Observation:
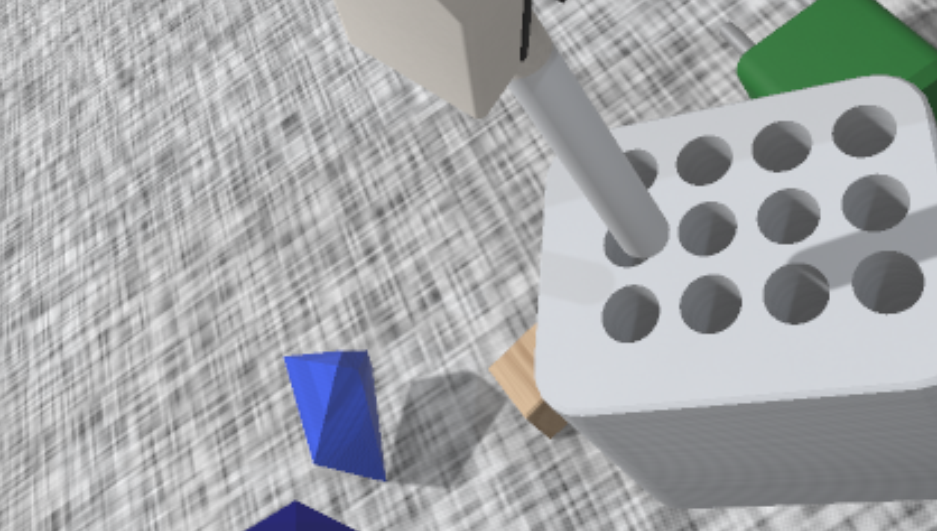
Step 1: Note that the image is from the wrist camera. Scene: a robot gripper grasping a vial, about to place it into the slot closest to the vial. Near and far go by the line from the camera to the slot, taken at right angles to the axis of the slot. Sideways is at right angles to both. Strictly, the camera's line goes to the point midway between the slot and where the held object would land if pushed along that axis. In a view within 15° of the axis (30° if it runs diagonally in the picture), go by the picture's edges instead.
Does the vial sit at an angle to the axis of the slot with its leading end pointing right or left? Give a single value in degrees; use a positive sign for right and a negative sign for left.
-3
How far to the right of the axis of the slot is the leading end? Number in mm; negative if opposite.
-1.6
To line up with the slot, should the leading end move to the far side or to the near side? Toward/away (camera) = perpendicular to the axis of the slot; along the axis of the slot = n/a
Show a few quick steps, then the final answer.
Leading end at (646, 237), slot at (710, 303)
Gap along the axis ≈ 23.4 mm
Pushed straight in, it lands at (698, 303)
Its miss has a component of 7.6 px to the far side
Scale that way ≈ 5.4 px/mm
Offset = 7.6 / 5.4 = 1.4 mm
Final answer: near side
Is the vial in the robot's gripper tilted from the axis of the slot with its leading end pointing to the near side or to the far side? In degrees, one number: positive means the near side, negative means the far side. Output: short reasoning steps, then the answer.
Leading end at (646, 237)
30 mm back along its center line: (571, 125)
If it were straight, that would be at (565, 134)
The difference has a component of 3.5 px to the far side
At about 5.42 px/mm, that's 3.5 / 5.42 = 0.6 mm
Its top leans asin(0.6 / 30) = 1° that way, so its leading end points to the near side
Final answer: +1
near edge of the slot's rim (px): (728, 327)
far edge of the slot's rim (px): (692, 281)
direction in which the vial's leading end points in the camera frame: [0.47, 0.64, 0.61]
